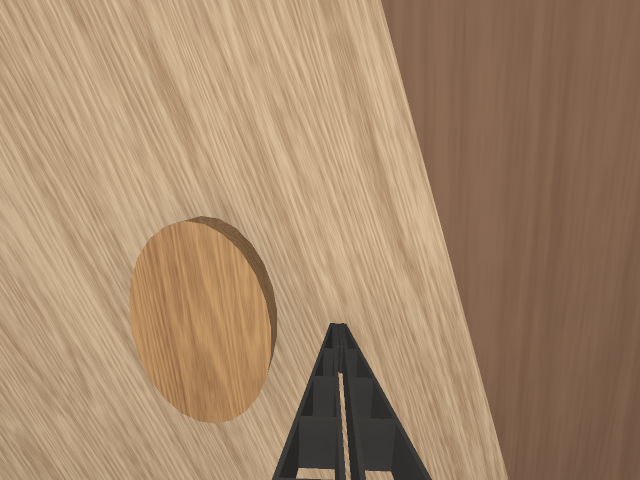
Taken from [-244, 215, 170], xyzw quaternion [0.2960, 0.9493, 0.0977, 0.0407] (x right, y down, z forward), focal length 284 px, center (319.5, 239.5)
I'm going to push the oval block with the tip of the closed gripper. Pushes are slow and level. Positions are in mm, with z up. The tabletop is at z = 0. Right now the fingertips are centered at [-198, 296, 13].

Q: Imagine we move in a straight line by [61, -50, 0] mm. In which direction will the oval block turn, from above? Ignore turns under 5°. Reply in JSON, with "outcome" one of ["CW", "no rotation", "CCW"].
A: {"outcome": "no rotation"}

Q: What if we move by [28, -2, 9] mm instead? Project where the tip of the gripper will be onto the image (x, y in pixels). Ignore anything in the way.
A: [297, 363]
